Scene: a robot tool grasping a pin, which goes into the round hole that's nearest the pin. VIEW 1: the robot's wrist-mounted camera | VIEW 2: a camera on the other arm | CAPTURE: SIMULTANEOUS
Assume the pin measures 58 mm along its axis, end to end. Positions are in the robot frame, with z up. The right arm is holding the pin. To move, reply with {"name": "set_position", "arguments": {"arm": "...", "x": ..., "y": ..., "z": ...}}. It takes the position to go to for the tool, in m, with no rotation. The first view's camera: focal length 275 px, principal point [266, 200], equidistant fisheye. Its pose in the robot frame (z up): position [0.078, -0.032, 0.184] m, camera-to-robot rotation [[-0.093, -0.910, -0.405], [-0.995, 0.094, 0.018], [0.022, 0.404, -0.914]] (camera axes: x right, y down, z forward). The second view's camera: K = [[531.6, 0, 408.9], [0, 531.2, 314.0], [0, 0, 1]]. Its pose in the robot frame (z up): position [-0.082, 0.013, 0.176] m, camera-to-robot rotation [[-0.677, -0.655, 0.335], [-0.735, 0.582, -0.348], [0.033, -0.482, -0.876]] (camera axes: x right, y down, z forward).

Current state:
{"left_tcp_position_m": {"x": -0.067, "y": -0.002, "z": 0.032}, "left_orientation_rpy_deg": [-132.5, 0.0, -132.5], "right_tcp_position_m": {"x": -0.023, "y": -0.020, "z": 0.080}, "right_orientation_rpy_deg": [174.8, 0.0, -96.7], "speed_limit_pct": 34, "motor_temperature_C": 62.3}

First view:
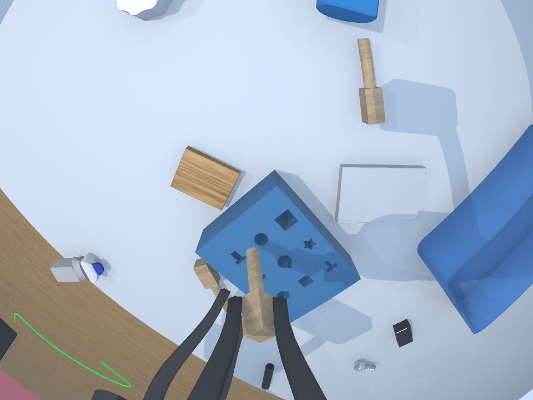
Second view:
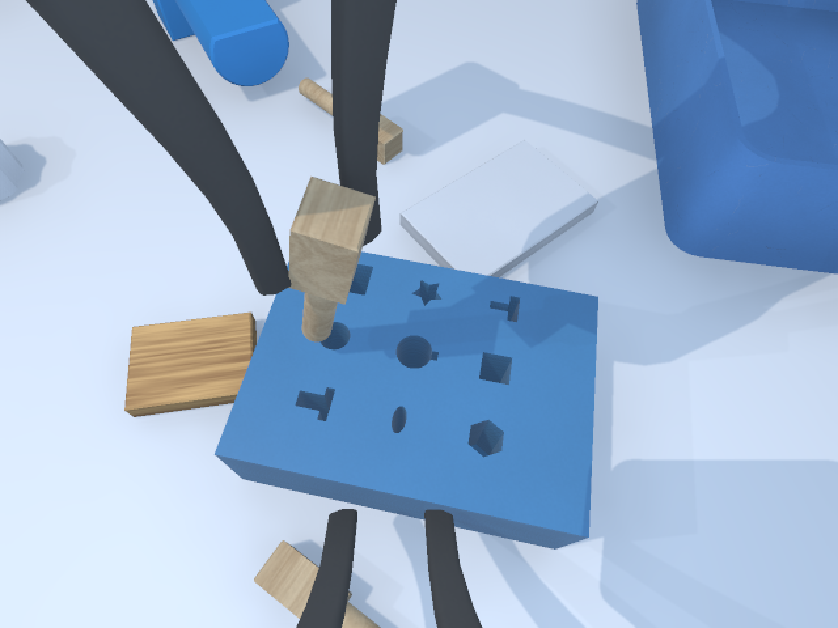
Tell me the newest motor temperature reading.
62.3 C

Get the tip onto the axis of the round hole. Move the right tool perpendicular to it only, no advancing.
{"name": "set_position", "arguments": {"arm": "right", "x": -0.022, "y": -0.025, "z": 0.080}}
